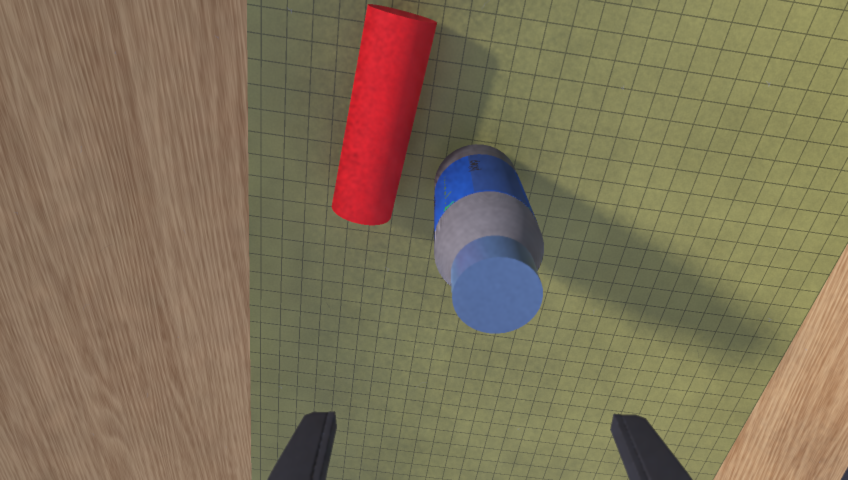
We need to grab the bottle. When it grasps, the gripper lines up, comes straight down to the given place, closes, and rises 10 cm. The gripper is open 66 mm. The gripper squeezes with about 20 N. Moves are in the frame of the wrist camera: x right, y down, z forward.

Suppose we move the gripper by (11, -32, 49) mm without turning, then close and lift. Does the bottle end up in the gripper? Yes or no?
Yes
